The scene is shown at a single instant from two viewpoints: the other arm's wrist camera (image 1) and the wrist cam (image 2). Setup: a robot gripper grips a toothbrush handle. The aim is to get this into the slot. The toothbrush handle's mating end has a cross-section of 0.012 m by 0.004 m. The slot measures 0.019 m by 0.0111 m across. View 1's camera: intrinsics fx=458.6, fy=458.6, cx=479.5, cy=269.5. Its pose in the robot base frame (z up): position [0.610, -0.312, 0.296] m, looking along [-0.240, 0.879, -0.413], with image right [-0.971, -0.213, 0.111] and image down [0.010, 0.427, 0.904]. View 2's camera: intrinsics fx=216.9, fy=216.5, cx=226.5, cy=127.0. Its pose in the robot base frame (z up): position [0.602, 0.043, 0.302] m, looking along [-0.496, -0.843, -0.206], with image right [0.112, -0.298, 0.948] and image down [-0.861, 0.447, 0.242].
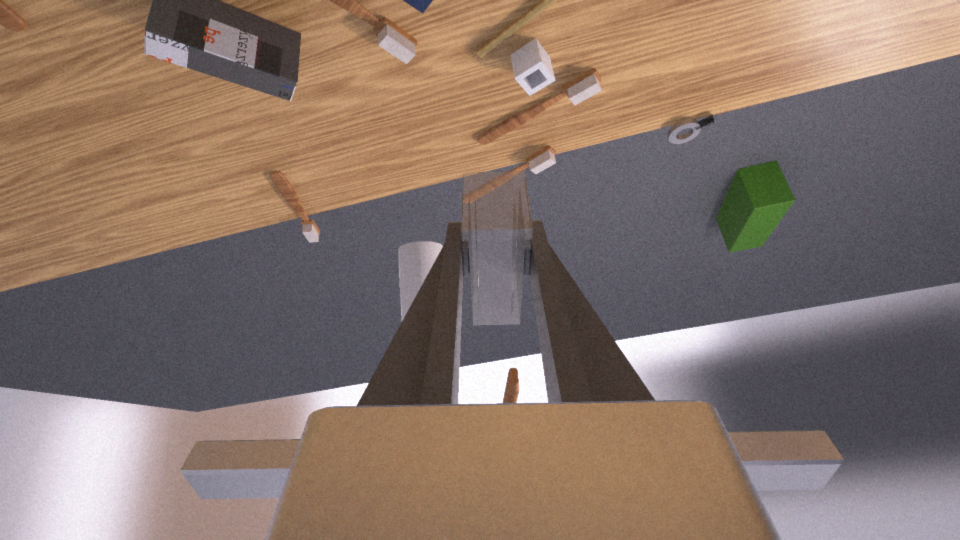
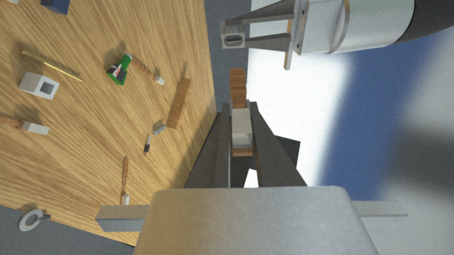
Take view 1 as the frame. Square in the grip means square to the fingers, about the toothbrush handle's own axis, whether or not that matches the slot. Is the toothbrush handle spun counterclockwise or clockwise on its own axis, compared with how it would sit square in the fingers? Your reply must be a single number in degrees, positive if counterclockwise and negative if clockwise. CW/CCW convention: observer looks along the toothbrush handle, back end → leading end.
0
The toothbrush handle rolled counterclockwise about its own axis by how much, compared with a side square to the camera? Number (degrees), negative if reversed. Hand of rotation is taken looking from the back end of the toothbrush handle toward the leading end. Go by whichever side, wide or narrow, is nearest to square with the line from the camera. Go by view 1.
-14
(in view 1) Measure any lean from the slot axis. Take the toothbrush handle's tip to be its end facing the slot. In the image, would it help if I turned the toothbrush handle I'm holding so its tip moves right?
No
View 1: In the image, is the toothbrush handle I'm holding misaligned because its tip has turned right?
Yes
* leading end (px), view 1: (515, 375)
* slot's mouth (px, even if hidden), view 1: (495, 297)
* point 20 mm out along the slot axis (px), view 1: (495, 334)
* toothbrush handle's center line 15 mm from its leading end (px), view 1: (511, 393)
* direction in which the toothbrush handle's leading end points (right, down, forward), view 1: [0.05, -0.67, -0.74]
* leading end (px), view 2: (237, 69)
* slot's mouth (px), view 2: (233, 40)
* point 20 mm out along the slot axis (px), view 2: (234, 48)
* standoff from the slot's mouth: 46.5 mm
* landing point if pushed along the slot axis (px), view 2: (234, 48)
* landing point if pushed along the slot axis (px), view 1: (519, 298)
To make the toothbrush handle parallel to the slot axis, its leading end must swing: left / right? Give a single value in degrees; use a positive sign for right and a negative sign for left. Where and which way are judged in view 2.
-2
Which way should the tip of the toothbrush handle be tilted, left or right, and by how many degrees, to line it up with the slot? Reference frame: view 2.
Left, 2 degrees
